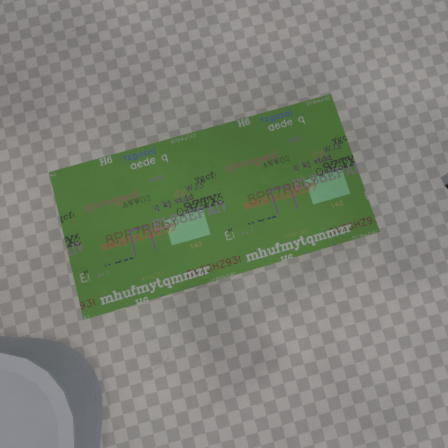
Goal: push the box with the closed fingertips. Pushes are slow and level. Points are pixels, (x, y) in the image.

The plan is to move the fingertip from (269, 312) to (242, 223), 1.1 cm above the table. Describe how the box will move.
It slides, and turns counterclockwise by about 15° (seen from above).
